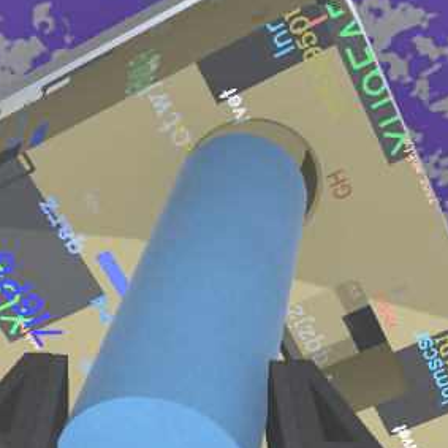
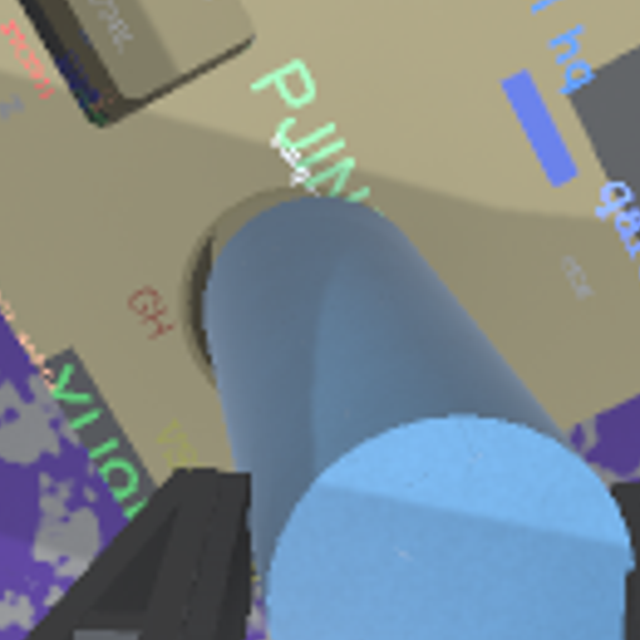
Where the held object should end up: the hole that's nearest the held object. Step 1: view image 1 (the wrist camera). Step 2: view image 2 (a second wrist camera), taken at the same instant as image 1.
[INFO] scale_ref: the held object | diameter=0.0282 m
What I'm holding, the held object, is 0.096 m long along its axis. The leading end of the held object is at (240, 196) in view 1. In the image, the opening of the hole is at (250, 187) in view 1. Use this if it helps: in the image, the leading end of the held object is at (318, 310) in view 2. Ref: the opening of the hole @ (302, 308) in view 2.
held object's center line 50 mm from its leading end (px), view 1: (203, 314)
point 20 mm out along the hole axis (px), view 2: (289, 350)
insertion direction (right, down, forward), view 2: [0.03, -0.33, 0.94]
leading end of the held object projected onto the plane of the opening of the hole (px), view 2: (320, 303)
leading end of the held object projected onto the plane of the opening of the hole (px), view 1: (239, 189)
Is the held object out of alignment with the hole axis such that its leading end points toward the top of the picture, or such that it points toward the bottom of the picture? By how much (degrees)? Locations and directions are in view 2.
down, 0.9 deg
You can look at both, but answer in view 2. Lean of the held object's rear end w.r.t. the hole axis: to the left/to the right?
right
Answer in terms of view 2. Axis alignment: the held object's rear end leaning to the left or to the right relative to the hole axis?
right
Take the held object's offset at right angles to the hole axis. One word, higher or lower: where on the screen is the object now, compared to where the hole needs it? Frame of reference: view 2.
higher
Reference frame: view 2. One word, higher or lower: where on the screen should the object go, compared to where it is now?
lower
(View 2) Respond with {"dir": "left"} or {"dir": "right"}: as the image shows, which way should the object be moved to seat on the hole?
{"dir": "left"}
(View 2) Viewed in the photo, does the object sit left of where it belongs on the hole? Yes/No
No
